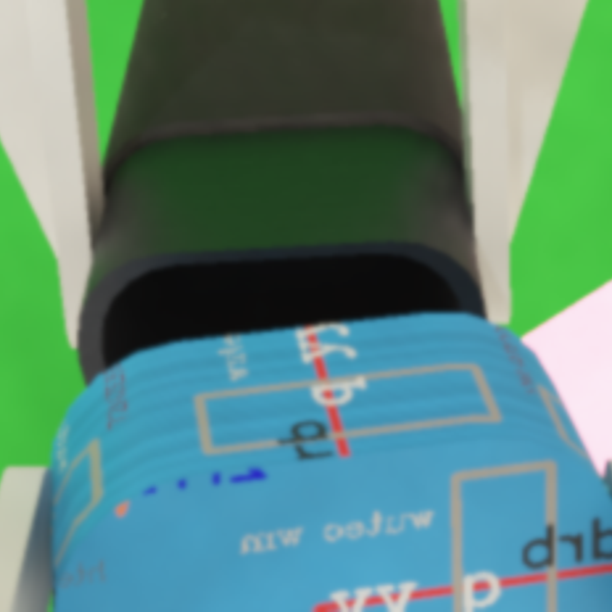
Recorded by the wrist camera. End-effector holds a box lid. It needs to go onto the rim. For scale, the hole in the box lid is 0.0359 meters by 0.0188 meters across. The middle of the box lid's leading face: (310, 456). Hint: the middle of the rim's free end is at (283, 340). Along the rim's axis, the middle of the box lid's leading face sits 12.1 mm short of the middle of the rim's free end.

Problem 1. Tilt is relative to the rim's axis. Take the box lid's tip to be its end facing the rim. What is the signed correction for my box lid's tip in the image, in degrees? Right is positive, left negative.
8°

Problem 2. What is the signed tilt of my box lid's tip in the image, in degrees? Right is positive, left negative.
-8°

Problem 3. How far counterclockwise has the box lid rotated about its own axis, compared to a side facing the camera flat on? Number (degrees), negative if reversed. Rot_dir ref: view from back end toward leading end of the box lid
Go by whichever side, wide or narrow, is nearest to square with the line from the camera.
-10

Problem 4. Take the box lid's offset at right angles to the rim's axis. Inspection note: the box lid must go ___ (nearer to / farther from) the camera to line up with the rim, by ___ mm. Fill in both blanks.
Nearer to, 2.9 mm

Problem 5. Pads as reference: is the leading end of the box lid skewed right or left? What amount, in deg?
left, 8°

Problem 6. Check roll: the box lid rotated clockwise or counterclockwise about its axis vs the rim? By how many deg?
clockwise, 1°

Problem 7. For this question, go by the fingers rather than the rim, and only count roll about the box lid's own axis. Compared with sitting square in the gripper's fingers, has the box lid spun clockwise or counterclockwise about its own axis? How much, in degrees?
counterclockwise, 1°

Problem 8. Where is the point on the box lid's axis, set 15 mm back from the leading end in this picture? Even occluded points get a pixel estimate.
(341, 581)

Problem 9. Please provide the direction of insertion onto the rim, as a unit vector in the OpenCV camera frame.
[-0.01, -0.27, 0.96]

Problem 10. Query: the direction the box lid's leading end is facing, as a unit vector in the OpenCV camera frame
[-0.16, -0.27, 0.95]

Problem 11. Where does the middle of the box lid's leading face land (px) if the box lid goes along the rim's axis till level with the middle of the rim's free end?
(309, 372)

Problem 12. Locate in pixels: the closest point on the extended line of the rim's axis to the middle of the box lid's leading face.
(280, 422)

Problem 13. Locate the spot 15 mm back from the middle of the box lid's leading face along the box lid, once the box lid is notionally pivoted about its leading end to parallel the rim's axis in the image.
(310, 581)

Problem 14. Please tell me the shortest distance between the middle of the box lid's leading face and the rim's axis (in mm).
3.7 mm
